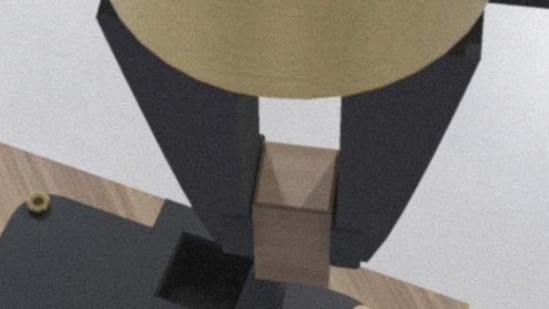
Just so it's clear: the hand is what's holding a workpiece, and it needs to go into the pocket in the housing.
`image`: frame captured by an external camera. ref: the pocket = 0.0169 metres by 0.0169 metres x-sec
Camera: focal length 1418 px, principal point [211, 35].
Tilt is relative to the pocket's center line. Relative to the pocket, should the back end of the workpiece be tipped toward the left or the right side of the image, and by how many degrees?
Toward the right side, 6 degrees
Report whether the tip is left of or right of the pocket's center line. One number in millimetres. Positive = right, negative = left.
18.6
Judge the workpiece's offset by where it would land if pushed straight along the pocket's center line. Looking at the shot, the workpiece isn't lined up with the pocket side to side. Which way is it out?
Right
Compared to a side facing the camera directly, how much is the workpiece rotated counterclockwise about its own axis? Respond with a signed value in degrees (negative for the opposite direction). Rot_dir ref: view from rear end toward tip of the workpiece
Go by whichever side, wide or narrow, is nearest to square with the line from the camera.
-7
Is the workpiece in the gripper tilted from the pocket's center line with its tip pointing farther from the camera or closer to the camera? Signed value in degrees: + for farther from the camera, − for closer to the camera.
3
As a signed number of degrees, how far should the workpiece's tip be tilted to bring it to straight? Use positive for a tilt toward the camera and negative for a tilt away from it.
+3°
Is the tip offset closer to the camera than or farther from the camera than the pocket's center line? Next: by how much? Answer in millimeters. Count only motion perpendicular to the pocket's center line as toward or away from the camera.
4.9 mm farther
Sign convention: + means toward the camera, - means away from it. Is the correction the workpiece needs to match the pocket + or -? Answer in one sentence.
The correction is +.
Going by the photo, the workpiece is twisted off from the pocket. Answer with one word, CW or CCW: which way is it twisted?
CCW
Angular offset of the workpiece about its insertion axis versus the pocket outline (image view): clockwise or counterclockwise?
counterclockwise
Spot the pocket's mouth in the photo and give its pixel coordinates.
[206, 276]
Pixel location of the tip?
[296, 252]
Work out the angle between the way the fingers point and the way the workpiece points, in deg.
0
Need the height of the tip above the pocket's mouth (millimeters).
8.4
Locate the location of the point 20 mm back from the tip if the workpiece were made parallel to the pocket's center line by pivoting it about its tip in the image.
[307, 202]
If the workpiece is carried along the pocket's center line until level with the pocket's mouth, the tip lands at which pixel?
[292, 272]
